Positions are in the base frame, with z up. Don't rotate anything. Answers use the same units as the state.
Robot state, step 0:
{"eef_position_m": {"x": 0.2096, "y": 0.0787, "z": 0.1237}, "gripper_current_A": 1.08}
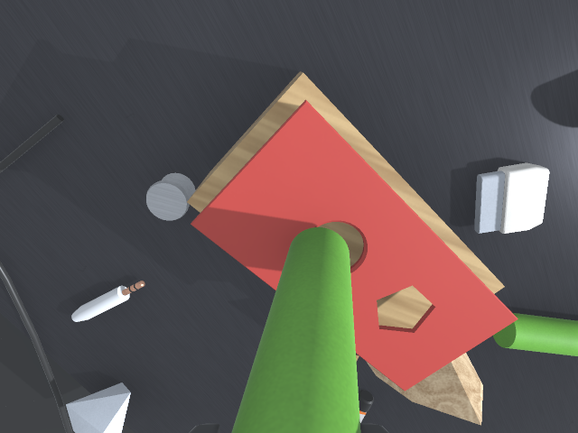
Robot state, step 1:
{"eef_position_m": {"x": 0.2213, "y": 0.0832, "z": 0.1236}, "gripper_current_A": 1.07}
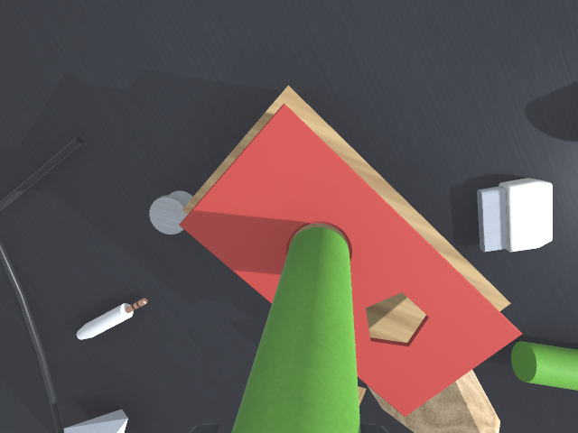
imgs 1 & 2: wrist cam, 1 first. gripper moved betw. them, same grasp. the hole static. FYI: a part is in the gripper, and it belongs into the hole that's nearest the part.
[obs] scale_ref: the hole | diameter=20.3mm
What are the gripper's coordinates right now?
{"x": 0.2213, "y": 0.0832, "z": 0.1236}

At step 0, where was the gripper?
{"x": 0.2096, "y": 0.0787, "z": 0.1237}

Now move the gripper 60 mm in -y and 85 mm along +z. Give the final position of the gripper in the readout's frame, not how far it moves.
{"x": 0.2213, "y": 0.0232, "z": 0.2086}
